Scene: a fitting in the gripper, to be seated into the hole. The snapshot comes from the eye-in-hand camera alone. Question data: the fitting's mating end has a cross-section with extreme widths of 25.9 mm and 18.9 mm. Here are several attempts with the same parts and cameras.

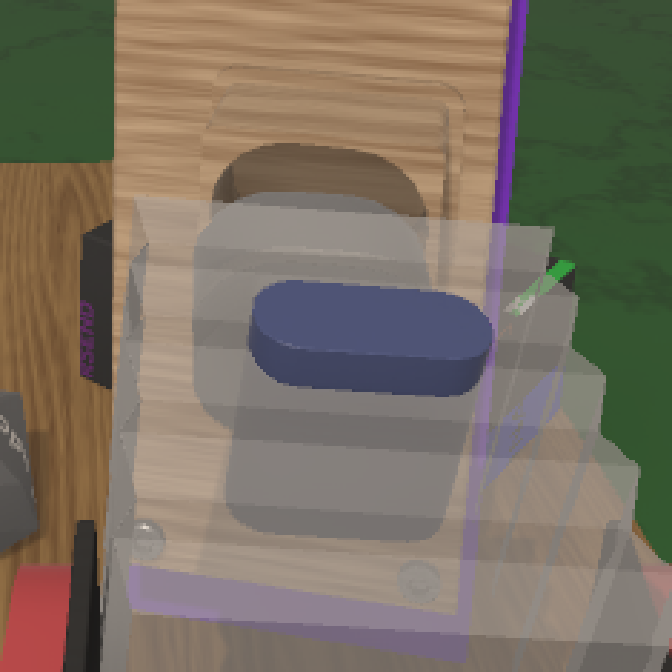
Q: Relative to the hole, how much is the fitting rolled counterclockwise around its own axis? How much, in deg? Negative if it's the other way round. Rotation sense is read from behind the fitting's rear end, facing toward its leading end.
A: -5
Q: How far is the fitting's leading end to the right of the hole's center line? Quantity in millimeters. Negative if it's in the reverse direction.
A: 0
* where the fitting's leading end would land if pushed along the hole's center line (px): (317, 221)
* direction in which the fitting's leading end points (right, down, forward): [0.00, -0.50, 0.87]

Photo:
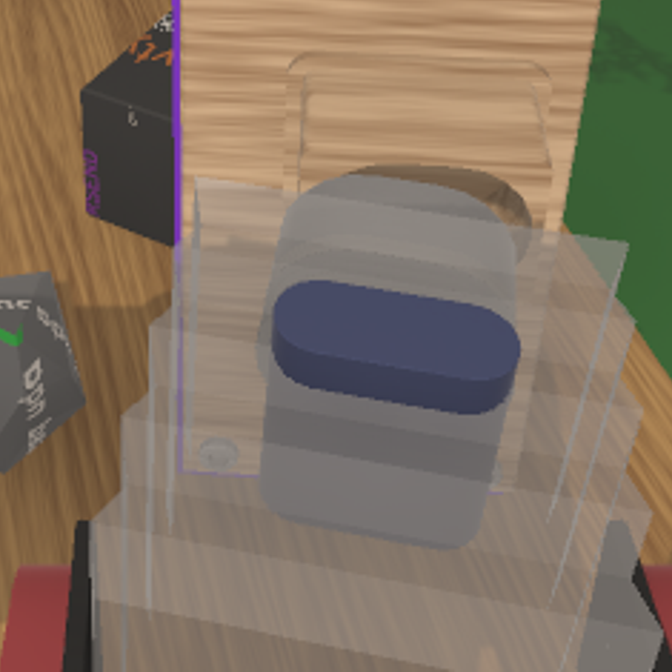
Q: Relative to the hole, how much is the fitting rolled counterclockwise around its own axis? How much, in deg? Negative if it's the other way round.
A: -2
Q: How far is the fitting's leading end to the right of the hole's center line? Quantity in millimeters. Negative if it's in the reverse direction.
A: -3
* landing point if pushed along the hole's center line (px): (394, 192)
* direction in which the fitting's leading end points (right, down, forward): [0.20, -0.54, 0.82]

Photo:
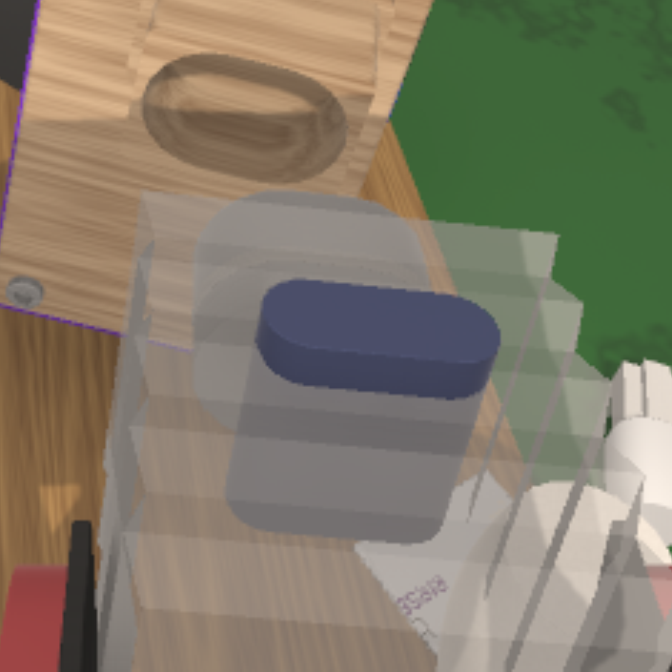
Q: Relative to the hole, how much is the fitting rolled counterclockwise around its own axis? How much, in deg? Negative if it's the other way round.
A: 4
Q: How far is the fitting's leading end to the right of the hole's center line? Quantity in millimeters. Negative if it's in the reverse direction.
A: 9
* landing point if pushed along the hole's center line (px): (319, 132)
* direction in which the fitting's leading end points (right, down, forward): [0.00, -0.50, 0.87]
